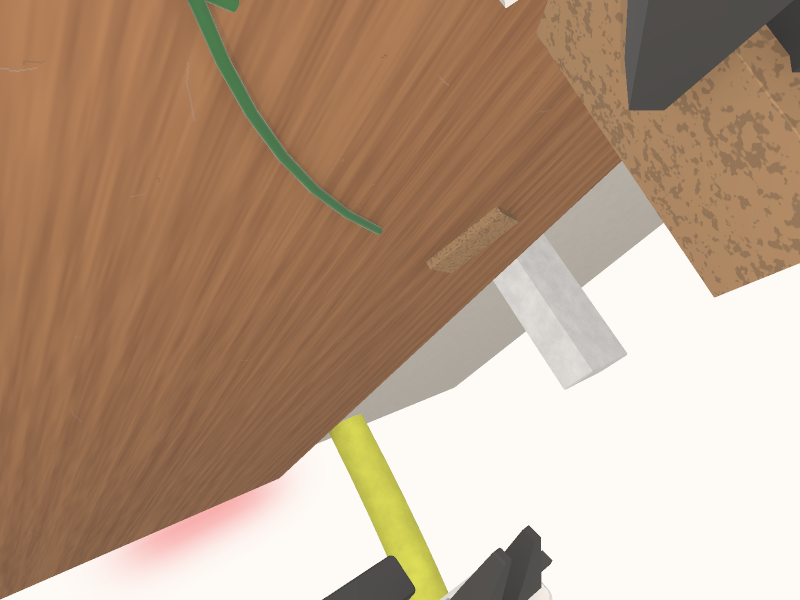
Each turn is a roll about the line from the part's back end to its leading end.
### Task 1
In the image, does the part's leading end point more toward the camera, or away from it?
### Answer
away
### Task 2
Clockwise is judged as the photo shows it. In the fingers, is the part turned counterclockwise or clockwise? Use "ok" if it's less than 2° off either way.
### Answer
counterclockwise
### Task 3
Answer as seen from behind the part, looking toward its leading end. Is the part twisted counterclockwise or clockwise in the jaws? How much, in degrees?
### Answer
counterclockwise, 29°
